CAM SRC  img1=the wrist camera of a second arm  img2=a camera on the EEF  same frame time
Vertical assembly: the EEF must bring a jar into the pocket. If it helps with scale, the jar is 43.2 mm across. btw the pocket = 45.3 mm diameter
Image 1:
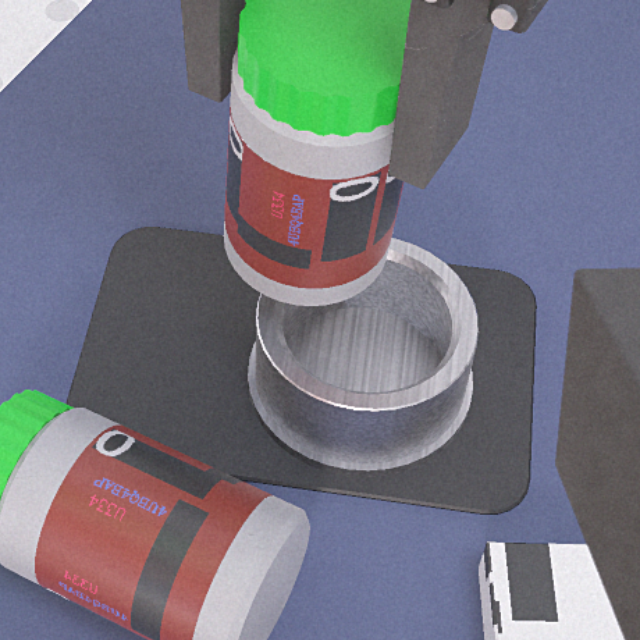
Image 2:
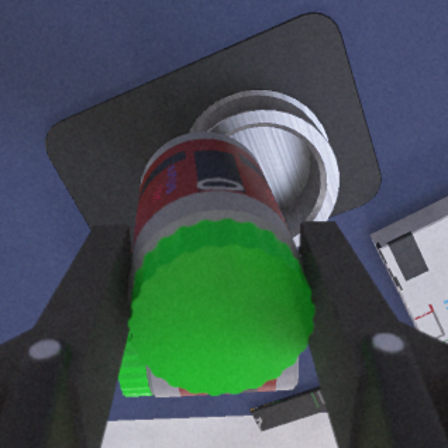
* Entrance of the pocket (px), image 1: [367, 317]
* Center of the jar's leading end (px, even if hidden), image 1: [305, 242]
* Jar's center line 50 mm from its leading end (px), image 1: [323, 111]
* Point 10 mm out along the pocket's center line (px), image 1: [370, 293]
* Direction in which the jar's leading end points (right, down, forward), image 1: [-0.06, 0.55, 0.84]
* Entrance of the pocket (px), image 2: [261, 188]
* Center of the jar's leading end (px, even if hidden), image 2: [202, 190]
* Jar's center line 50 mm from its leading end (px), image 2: [214, 264]
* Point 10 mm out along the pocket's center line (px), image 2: [264, 197]
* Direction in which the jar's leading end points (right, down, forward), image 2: [-0.09, -0.48, 0.87]
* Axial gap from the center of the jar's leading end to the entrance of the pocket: 13 mm
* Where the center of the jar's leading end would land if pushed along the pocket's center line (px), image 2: [203, 178]
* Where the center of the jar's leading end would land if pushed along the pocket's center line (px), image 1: [303, 273]
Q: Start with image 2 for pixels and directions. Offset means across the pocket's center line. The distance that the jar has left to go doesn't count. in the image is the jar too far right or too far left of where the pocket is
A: too far left
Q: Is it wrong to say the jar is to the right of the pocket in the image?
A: Yes
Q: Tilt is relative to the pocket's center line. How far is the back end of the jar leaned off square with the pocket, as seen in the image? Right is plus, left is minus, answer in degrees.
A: 4°
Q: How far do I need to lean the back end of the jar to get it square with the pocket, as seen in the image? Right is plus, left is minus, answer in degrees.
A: -4°
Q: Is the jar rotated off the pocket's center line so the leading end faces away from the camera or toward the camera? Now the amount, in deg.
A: Toward, 3°
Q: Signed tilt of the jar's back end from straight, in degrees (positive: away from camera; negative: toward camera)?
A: +3°
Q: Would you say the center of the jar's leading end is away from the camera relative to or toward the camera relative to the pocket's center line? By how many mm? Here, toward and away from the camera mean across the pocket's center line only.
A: Toward, 6 mm
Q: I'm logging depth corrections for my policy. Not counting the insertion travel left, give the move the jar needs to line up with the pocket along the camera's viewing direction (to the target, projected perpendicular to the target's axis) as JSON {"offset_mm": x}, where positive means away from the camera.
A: {"offset_mm": 6}
